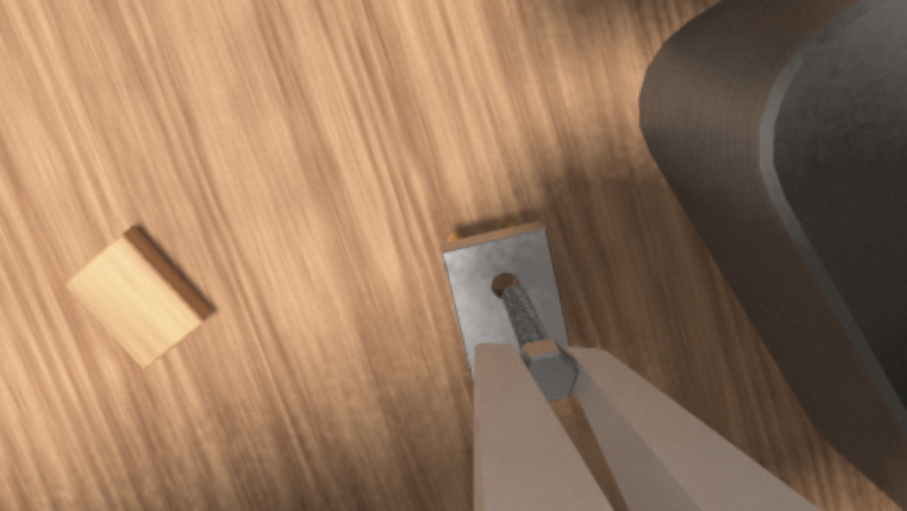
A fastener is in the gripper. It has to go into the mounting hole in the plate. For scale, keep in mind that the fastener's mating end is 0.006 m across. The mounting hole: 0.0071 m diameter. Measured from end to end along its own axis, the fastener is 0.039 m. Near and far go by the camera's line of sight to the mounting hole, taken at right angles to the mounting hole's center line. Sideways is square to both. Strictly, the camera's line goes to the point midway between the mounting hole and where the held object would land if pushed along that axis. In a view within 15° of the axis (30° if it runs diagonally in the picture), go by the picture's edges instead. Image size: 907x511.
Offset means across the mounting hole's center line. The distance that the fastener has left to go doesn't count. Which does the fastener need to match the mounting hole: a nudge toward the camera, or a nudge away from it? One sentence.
It needs a nudge away from the camera.
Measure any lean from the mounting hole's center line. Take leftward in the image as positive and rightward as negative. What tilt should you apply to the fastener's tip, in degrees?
2°
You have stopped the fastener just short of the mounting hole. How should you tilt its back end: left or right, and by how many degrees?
Right, 2°
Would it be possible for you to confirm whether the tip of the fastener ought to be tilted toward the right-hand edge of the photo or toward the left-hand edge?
It ought to be tilted toward the left-hand edge.
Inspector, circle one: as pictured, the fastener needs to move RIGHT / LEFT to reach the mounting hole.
Left
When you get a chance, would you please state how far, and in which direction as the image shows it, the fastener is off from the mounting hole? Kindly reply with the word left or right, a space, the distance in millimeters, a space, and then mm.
right 0.8 mm
